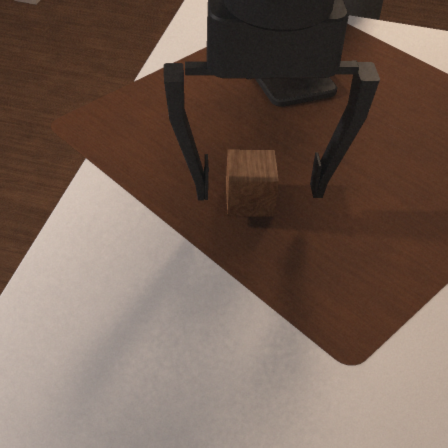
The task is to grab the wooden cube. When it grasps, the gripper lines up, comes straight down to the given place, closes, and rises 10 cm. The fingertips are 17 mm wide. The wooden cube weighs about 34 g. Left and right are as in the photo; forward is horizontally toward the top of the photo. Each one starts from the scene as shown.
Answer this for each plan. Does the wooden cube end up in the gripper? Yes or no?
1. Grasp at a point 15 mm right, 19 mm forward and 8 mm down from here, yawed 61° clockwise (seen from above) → No
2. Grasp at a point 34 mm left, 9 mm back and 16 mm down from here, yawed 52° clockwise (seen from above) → No
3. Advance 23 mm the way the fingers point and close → Yes
